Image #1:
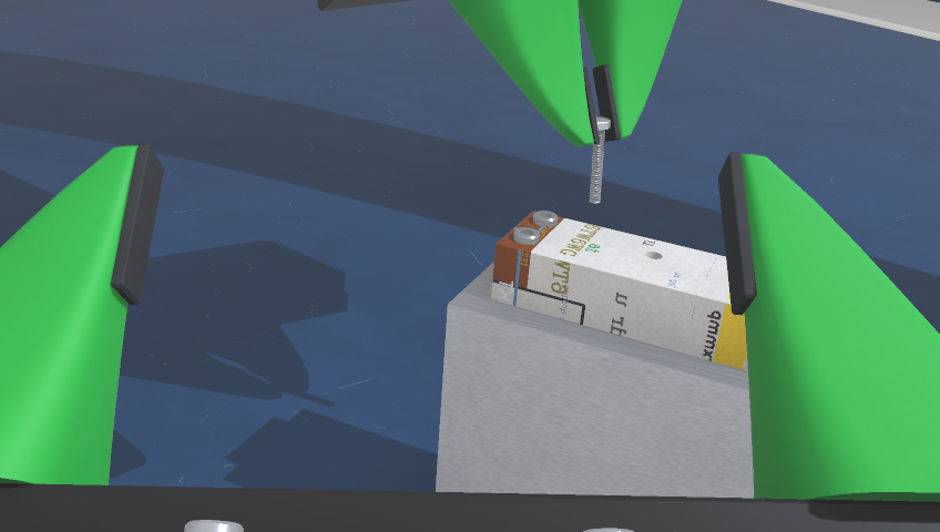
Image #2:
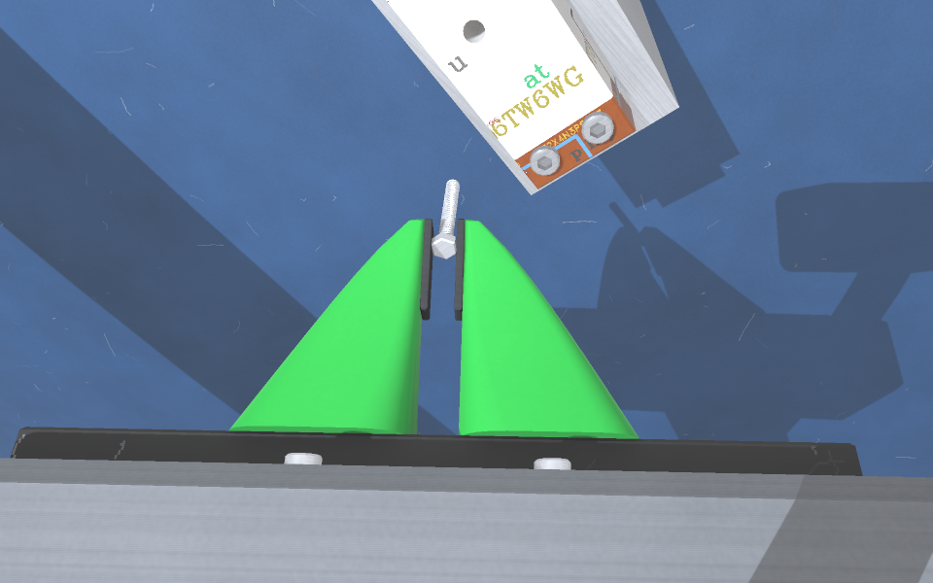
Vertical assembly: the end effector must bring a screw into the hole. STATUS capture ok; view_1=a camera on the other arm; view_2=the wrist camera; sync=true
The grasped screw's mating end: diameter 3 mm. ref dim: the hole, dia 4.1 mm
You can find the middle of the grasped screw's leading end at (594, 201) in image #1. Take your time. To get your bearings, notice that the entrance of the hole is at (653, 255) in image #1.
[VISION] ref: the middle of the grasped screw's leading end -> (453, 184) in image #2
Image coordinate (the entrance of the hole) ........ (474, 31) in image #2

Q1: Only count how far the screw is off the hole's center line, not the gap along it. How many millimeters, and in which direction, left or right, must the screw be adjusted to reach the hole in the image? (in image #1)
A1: 16 mm, right
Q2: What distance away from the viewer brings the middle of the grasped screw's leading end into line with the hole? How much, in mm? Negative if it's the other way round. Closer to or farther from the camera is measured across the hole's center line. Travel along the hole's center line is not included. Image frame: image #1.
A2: -28
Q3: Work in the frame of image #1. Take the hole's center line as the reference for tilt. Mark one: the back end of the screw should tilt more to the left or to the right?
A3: right
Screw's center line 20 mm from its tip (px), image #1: (599, 128)
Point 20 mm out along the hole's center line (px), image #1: (667, 174)
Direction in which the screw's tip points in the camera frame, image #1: [-0.01, 0.90, 0.43]
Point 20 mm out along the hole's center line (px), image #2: (460, 74)
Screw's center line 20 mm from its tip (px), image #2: (444, 242)
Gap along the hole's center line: 0 mm
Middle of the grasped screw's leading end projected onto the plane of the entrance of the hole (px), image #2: (453, 184)
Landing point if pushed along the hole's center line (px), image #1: (594, 202)
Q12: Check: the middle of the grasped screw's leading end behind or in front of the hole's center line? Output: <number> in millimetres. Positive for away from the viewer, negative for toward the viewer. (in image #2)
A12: +32
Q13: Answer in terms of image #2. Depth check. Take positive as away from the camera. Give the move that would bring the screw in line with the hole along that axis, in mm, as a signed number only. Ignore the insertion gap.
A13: -32
